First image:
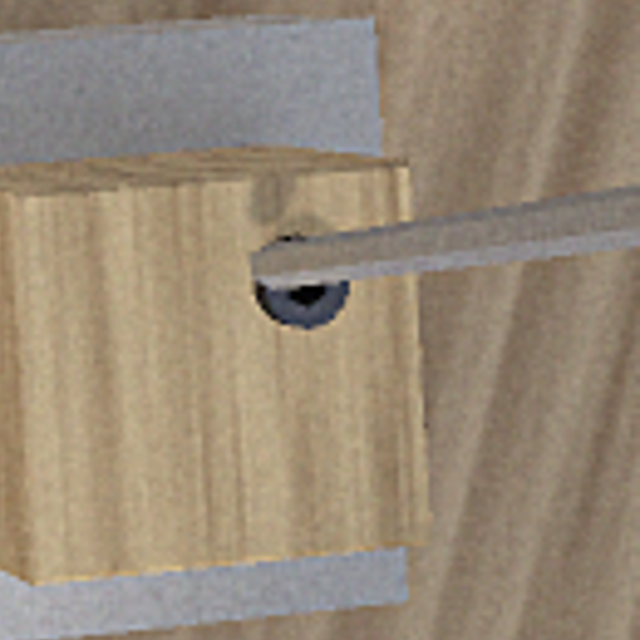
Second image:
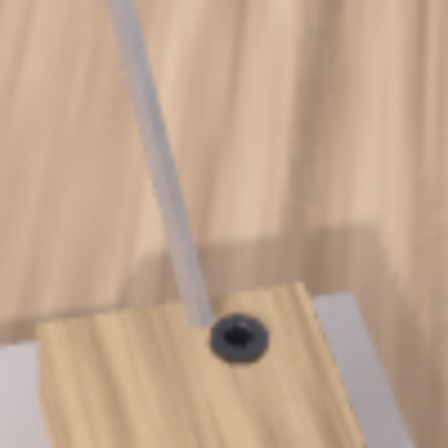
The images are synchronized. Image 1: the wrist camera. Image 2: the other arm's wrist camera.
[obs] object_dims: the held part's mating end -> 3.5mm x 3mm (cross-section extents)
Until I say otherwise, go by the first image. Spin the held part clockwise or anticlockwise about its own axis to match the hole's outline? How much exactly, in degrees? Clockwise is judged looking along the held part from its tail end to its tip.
Unclear from this view: somewhere between 18.0° clockwise and 10.0° anticlockwise. A closer look or another angle would help.
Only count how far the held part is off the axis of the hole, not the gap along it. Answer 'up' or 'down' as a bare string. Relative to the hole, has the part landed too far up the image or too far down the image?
up
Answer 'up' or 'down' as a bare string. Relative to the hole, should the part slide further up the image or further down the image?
down
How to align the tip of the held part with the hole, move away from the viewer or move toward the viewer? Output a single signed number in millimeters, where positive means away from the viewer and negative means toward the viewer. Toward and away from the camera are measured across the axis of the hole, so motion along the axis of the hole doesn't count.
4.7
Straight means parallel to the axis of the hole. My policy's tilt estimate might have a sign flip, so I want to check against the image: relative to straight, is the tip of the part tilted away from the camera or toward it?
The tip is tilted away from the camera.
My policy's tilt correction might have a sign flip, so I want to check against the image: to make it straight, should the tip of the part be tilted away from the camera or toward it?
The tip should be tilted toward the camera.
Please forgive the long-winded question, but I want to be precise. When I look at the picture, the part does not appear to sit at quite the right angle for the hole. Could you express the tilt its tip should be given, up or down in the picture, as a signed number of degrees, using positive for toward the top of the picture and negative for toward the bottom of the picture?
+10.1°
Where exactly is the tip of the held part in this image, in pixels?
(269, 266)
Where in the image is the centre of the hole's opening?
(307, 283)
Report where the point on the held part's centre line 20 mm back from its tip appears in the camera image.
(424, 245)
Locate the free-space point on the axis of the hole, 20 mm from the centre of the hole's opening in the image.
(528, 329)
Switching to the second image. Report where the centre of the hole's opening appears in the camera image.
(239, 335)
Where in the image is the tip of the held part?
(200, 321)
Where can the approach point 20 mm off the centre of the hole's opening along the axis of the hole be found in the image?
(246, 219)
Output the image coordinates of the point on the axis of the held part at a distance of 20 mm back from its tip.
(166, 186)
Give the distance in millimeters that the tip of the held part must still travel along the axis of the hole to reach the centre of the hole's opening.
1.5 mm
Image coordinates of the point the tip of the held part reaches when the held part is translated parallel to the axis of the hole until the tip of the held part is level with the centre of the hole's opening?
(200, 330)
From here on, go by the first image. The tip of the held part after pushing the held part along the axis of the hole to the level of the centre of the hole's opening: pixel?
(254, 263)
